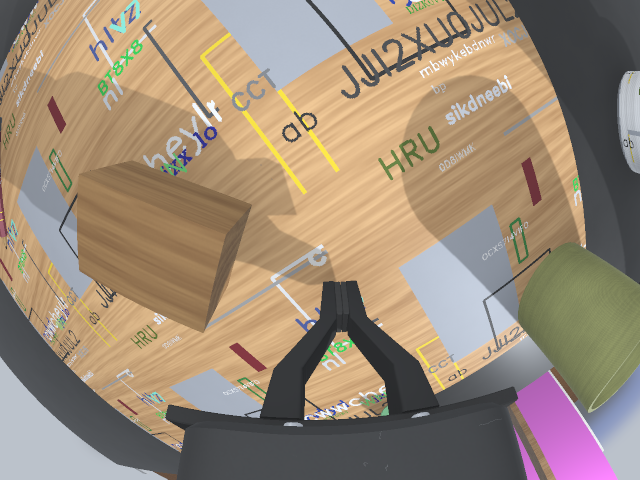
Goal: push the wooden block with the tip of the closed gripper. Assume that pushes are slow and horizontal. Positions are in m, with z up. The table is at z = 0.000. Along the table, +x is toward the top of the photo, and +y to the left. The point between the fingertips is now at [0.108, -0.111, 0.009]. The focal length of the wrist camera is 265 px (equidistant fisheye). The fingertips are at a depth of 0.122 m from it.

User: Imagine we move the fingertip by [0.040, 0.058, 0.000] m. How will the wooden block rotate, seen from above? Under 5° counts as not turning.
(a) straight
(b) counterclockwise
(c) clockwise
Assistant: b
